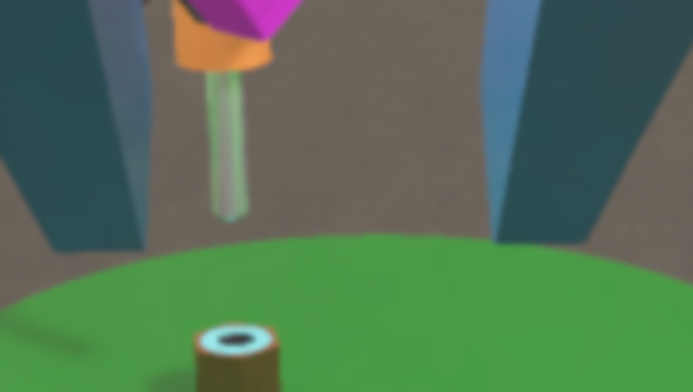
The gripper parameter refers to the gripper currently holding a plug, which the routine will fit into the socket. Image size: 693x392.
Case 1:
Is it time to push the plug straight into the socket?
Yes. It's lined up and straight, so push it straight in.
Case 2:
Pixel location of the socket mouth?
(236, 339)
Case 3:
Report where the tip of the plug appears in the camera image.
(230, 216)
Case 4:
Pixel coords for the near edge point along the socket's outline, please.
(236, 347)
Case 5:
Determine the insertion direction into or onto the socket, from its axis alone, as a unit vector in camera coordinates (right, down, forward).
[0.03, 0.95, 0.30]
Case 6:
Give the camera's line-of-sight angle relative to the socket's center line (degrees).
68.1
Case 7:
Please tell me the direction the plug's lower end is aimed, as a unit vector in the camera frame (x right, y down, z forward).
[0.03, 0.95, 0.30]
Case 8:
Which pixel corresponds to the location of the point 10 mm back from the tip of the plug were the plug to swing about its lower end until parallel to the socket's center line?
(226, 130)
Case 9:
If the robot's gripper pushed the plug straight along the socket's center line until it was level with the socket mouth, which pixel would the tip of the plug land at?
(236, 339)
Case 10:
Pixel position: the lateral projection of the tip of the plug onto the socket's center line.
(230, 216)
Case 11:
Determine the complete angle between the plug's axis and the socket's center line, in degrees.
0.0
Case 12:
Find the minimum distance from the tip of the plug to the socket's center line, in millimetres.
0.0
